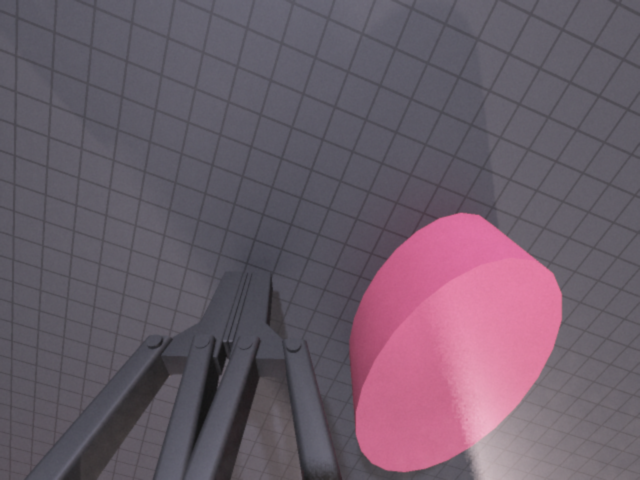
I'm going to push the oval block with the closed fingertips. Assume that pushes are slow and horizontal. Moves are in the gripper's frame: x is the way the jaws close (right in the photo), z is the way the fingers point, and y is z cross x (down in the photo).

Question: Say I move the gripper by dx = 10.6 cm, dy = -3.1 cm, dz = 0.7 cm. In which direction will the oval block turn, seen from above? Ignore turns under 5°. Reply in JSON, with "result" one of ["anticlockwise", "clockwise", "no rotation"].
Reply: {"result": "clockwise"}

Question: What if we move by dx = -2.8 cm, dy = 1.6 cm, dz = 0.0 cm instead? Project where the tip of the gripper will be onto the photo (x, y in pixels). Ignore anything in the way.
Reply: (191, 305)
